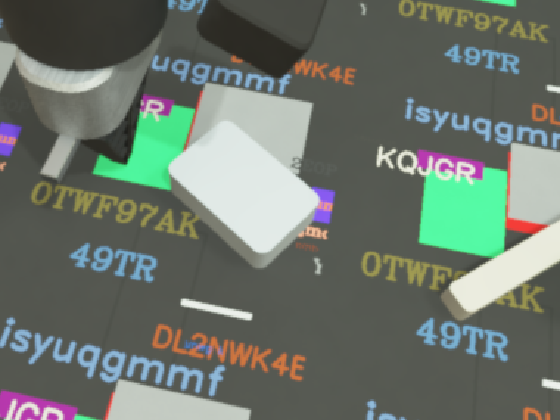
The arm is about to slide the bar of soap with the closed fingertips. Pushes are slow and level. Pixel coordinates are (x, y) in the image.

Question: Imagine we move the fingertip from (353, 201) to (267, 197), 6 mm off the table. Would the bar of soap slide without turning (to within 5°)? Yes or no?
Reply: No
